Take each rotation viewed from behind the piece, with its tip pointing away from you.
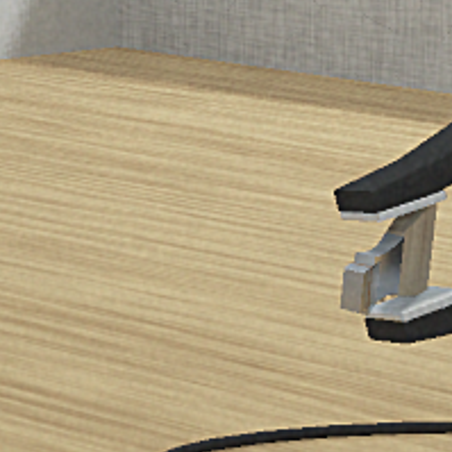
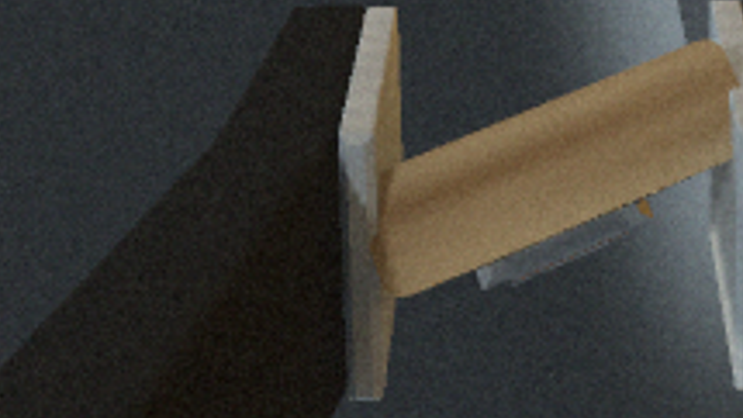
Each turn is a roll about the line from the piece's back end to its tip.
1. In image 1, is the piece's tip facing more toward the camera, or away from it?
Toward
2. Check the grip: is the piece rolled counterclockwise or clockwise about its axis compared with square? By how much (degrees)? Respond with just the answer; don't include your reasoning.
21° counterclockwise
